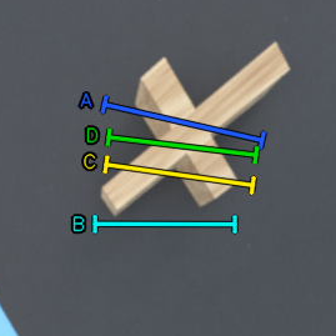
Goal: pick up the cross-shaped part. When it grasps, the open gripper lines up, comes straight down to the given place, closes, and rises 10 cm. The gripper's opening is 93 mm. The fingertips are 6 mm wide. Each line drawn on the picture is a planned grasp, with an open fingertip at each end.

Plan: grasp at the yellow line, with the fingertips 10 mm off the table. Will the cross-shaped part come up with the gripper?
Yes.
